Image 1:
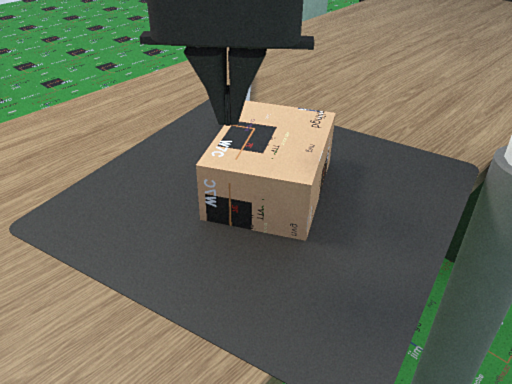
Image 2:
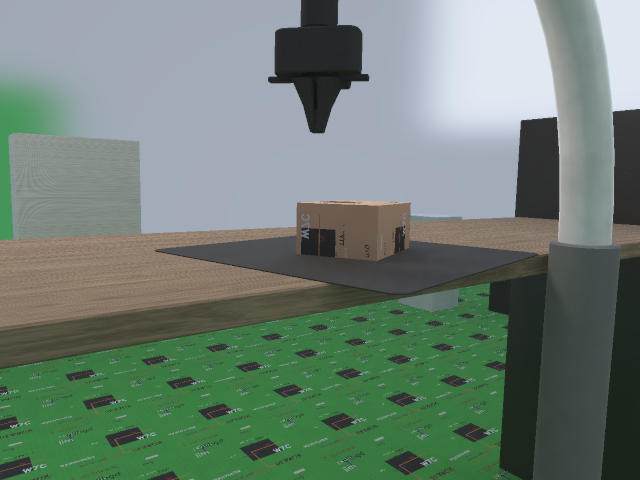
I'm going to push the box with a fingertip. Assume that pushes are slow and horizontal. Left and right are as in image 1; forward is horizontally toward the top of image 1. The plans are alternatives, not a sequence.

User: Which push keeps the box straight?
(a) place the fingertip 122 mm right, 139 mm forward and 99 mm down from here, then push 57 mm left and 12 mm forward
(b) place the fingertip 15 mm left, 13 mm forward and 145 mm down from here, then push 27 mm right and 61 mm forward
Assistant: (b)

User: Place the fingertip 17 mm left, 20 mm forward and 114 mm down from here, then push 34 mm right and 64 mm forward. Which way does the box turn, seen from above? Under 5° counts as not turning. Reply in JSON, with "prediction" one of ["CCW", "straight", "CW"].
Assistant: {"prediction": "straight"}

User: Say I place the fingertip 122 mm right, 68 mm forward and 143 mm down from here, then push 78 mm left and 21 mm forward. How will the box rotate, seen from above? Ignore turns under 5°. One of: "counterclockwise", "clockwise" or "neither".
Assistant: clockwise
